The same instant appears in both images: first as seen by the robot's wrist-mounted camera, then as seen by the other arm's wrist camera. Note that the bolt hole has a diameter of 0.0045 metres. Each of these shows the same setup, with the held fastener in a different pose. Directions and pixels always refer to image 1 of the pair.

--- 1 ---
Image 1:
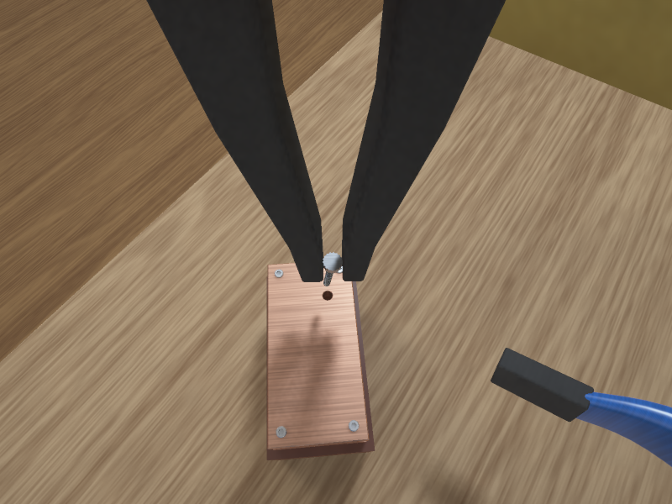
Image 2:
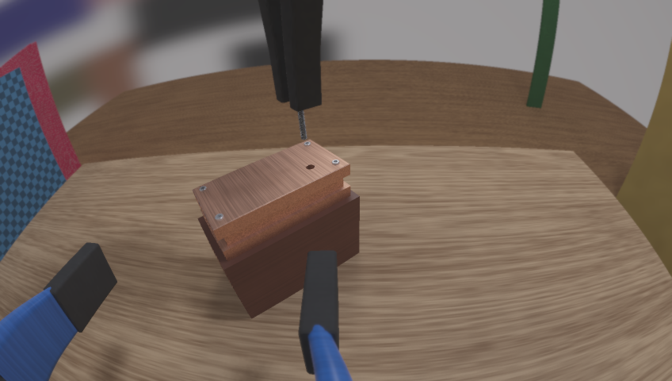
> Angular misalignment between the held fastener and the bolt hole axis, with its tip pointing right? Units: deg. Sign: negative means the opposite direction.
-6
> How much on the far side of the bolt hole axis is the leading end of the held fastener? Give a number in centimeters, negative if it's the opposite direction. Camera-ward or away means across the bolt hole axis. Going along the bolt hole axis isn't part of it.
-0.15
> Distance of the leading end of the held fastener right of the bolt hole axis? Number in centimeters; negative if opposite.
-0.01
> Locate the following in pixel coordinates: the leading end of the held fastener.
x=326, y=283
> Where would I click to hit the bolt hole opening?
x=327, y=295
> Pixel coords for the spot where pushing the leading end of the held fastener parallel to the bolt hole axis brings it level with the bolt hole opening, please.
x=327, y=298
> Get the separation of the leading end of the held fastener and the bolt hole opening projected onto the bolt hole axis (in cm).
1.77 cm

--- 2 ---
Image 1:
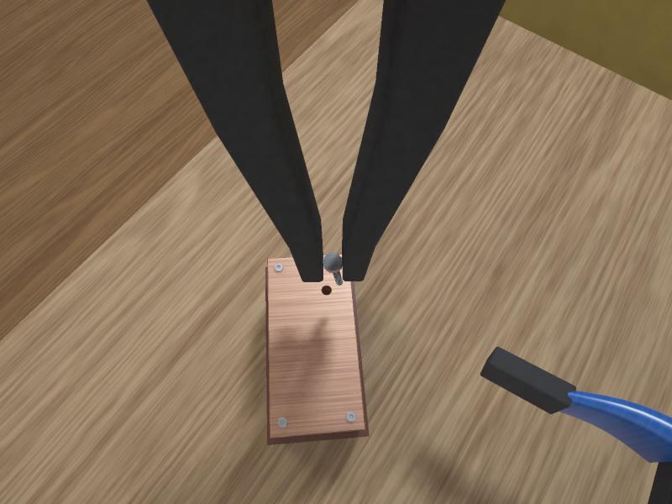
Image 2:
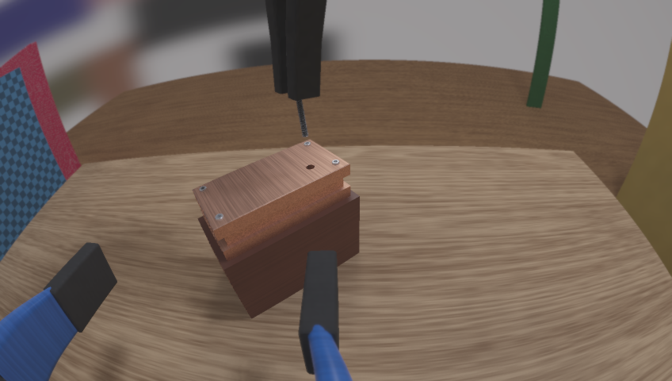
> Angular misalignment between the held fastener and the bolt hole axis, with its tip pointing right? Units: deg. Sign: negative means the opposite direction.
9
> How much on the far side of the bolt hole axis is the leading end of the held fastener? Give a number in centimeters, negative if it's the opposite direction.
-0.26
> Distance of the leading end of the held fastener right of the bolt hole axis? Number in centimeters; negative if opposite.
0.53
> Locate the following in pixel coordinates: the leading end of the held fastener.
x=339, y=282
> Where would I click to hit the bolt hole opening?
x=326, y=290
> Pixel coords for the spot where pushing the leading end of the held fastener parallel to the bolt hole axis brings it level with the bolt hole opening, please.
x=337, y=296
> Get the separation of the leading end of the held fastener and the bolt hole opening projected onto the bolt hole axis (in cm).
2.15 cm

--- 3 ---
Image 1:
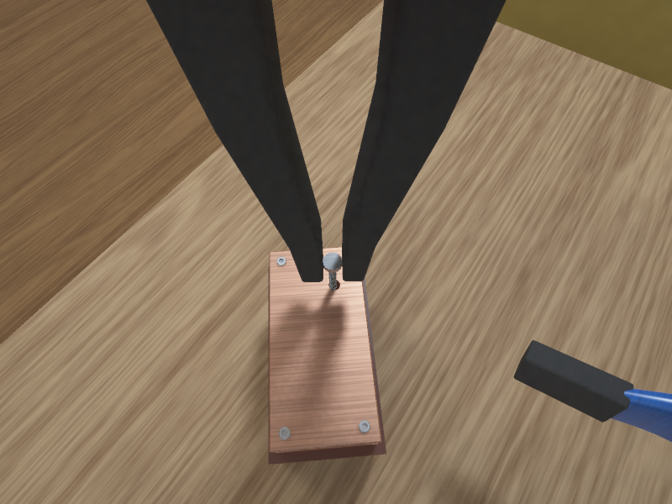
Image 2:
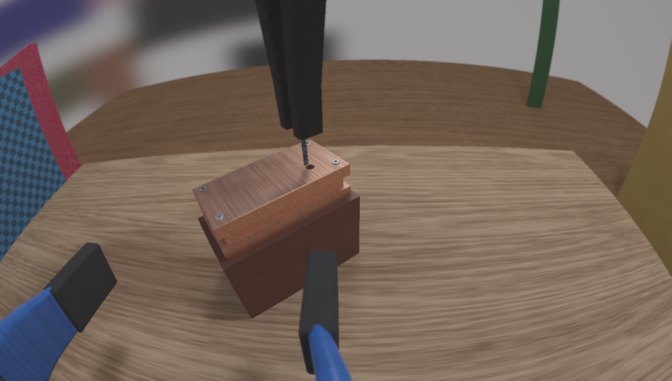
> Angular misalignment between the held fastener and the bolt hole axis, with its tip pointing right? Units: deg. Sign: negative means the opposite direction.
0
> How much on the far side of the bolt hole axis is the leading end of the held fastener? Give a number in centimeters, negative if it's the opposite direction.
-0.17
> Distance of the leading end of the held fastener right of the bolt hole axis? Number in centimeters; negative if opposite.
-0.06
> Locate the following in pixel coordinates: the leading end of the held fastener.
x=332, y=286
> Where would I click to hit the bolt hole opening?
x=334, y=284
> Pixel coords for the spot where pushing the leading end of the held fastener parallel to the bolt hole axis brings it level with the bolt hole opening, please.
x=333, y=288
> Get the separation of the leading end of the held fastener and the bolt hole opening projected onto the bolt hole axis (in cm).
0.20 cm

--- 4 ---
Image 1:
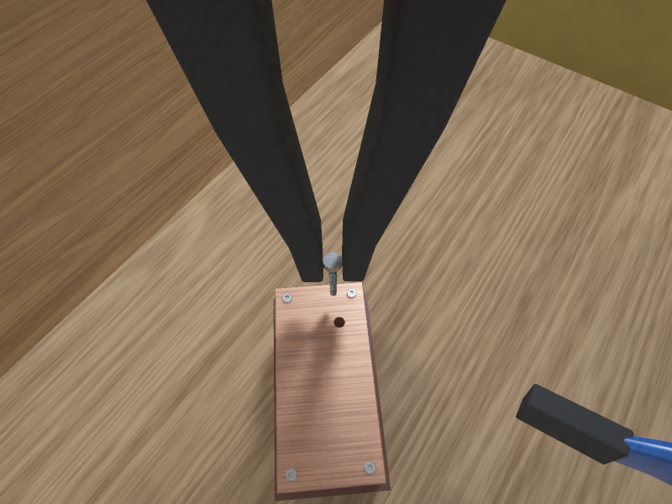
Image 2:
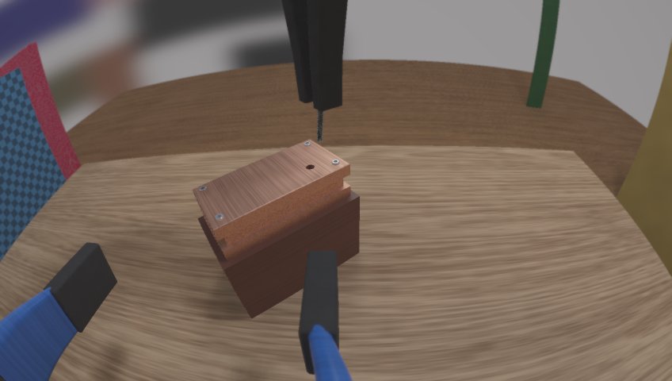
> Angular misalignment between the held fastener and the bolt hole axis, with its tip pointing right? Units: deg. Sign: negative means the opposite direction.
1
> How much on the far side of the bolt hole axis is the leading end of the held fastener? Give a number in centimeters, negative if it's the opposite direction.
0.84
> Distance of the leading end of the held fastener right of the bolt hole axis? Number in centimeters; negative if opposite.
-0.25
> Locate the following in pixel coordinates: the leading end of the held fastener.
x=333, y=293
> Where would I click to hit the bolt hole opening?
x=339, y=322
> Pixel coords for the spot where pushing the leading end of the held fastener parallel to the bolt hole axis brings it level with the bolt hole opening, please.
x=333, y=303
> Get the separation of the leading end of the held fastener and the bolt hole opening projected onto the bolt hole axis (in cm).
1.21 cm

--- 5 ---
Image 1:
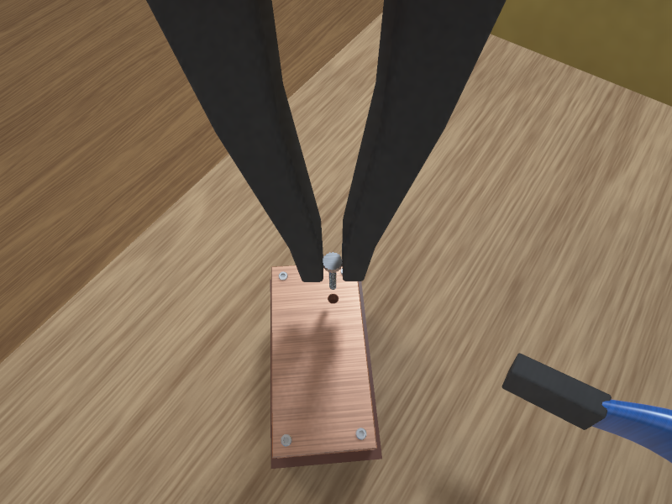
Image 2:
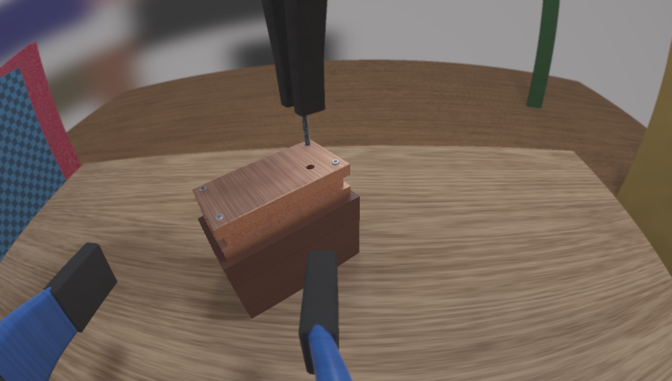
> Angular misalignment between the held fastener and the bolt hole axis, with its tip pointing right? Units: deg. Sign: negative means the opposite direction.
0
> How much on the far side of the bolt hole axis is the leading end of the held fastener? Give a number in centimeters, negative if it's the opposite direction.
0.00
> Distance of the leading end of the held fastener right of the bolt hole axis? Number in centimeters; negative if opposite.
0.00
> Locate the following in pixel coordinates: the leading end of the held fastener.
x=332, y=286
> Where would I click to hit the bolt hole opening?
x=333, y=298
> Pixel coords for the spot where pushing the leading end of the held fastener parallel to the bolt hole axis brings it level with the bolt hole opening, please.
x=333, y=298
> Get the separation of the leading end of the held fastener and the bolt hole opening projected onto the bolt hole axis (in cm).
1.35 cm

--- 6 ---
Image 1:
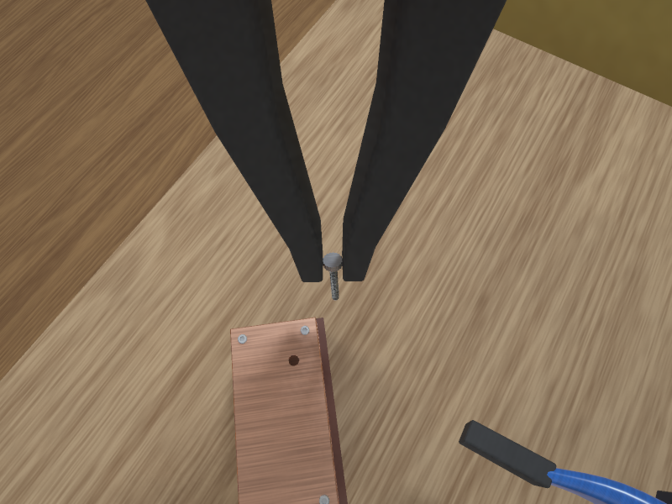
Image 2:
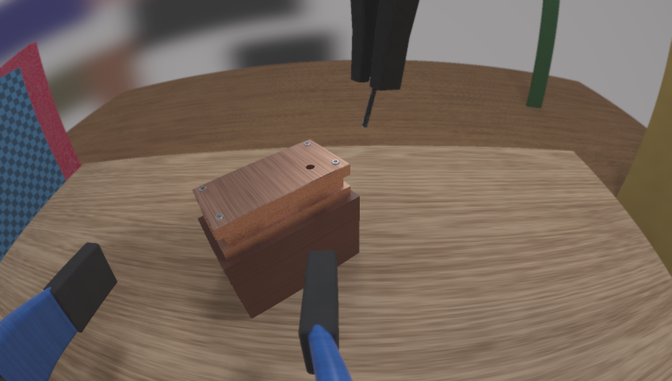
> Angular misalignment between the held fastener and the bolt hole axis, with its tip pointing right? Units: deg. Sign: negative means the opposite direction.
3
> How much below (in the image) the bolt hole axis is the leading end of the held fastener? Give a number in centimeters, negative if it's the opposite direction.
-2.24
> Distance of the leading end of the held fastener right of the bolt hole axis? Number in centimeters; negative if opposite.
1.82
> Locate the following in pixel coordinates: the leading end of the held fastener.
x=335, y=297
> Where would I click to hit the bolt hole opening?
x=293, y=360
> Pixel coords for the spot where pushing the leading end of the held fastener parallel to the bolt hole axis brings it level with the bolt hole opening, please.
x=335, y=310
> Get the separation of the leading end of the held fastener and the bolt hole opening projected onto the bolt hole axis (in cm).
2.44 cm
